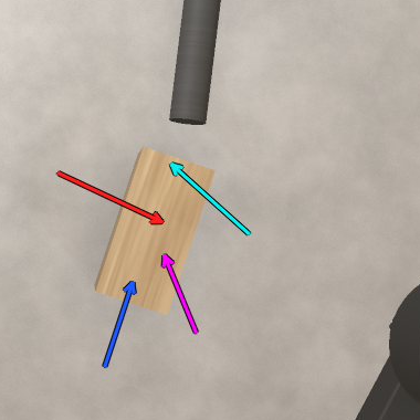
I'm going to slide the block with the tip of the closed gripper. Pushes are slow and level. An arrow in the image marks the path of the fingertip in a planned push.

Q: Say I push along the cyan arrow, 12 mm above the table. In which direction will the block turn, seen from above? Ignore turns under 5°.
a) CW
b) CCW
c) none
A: b
